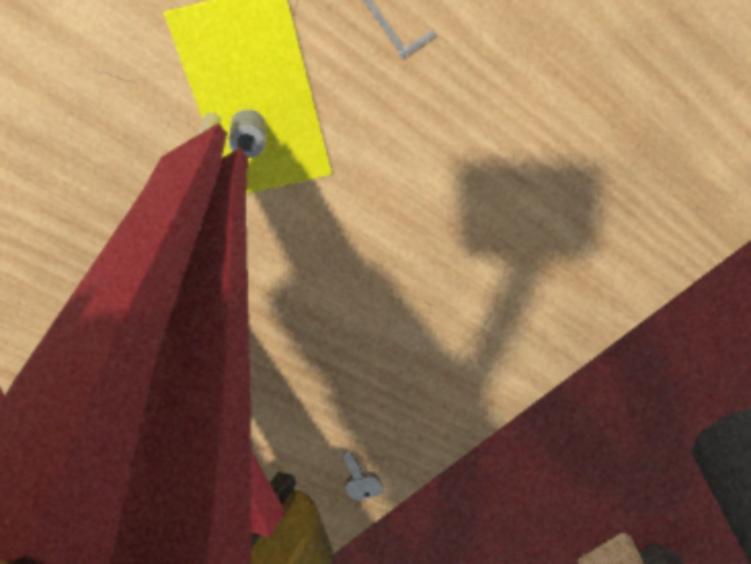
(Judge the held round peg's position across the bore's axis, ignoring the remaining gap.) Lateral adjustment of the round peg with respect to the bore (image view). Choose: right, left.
Right
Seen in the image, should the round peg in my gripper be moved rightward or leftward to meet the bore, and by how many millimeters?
Rightward, 13 mm
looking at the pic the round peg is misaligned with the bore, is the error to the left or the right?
to the left
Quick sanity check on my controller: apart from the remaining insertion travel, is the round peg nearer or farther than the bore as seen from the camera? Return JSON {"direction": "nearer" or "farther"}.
{"direction": "nearer"}
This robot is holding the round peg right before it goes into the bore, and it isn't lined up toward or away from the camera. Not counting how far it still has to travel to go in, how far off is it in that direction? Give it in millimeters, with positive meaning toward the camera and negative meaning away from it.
+12 mm
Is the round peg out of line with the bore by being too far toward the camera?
Yes
